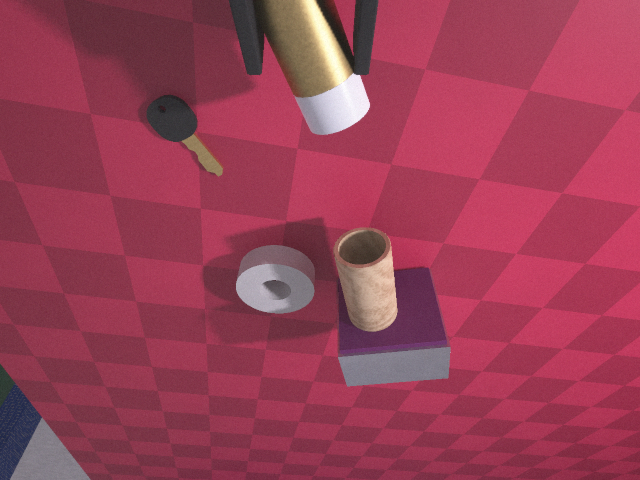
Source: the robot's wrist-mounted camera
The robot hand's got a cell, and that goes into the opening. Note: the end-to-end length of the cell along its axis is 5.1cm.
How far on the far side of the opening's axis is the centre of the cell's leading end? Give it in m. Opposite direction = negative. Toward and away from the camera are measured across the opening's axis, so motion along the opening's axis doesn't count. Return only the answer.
-0.0059
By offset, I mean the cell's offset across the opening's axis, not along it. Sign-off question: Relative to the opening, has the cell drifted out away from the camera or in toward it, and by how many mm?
In toward the camera, 5.9 mm
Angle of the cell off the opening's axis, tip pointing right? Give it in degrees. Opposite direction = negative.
11.9
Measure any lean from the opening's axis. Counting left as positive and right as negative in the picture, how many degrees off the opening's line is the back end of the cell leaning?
11.9°
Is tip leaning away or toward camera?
toward
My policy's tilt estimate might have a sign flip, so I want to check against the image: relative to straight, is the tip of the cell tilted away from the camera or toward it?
The tip is tilted toward the camera.
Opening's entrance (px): (361, 246)
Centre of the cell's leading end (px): (339, 116)
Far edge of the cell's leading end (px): (337, 103)
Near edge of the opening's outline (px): (364, 264)
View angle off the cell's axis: 66.1°
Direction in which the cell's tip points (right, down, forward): [0.38, 0.68, 0.63]
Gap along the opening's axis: 0.0814 m
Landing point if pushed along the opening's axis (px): (362, 254)
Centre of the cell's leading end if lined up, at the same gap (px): (338, 109)
